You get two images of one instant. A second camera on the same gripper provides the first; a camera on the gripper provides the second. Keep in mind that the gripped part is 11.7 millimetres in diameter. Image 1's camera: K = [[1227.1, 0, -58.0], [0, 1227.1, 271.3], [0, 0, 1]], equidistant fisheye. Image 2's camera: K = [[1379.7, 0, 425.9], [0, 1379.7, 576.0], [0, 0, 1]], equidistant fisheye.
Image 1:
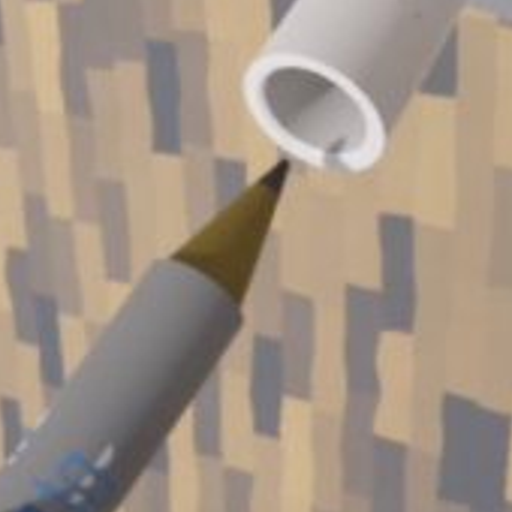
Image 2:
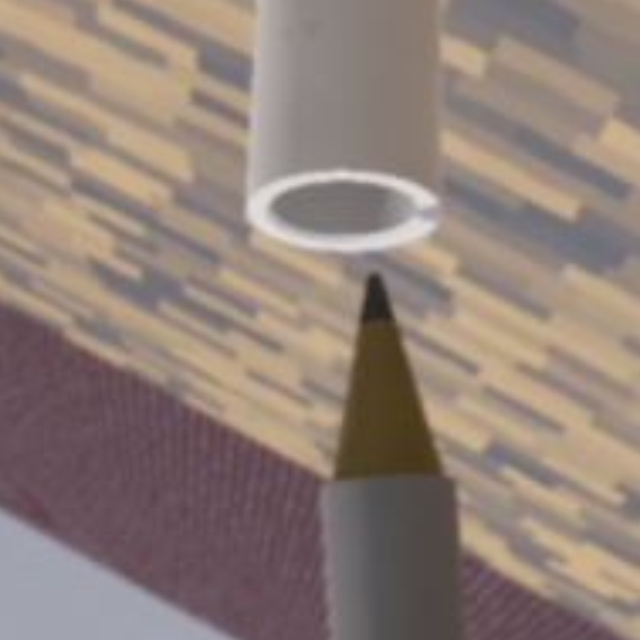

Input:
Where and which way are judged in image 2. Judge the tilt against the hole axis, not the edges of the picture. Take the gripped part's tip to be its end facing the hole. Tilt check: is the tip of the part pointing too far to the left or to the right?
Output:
left
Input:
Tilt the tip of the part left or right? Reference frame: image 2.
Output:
Right
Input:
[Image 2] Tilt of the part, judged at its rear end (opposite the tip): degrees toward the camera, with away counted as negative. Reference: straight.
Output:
-4°
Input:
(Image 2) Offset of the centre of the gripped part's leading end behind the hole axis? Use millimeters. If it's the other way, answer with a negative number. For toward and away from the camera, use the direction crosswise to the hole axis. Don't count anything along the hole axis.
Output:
2.0
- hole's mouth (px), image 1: [313, 114]
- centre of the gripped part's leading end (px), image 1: [286, 161]
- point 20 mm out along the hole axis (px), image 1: [226, 246]
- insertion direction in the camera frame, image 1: [0.58, -0.73, 0.35]
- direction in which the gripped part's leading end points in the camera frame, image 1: [0.59, -0.77, 0.25]
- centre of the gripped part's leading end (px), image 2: [374, 274]
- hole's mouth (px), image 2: [344, 213]
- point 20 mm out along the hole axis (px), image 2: [340, 432]
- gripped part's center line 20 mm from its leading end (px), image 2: [389, 498]
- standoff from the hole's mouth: 5.0 mm
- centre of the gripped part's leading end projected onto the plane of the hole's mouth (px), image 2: [374, 222]
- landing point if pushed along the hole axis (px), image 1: [306, 131]
